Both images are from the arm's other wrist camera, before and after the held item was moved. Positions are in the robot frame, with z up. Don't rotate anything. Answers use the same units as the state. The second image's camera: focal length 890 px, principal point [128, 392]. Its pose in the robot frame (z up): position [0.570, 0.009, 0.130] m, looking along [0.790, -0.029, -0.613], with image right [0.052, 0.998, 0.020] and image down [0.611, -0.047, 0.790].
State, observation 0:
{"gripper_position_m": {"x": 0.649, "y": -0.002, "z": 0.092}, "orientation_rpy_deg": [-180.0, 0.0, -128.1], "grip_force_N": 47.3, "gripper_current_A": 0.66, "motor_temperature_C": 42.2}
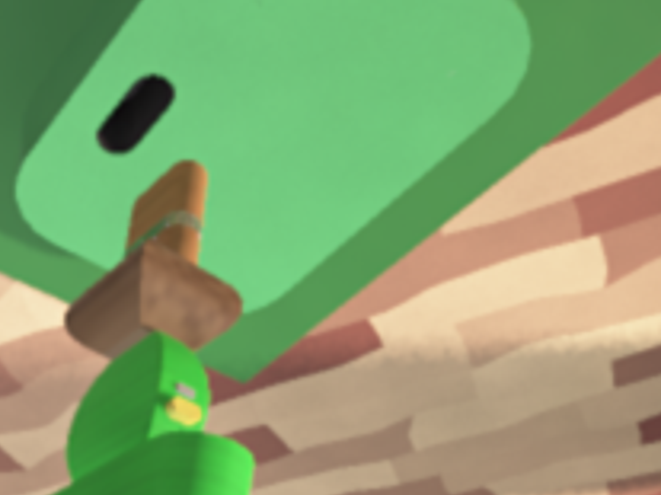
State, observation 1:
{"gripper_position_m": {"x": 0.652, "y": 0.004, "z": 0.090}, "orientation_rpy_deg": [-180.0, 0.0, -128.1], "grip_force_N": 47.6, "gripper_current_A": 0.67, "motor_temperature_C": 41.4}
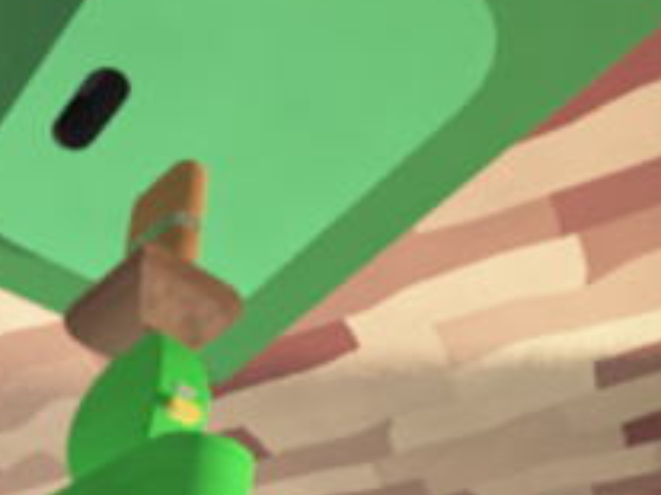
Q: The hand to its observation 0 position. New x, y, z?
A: {"x": 0.649, "y": -0.002, "z": 0.092}
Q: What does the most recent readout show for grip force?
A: 47.6 N
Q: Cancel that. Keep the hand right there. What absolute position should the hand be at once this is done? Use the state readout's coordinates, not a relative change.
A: {"x": 0.652, "y": 0.004, "z": 0.090}
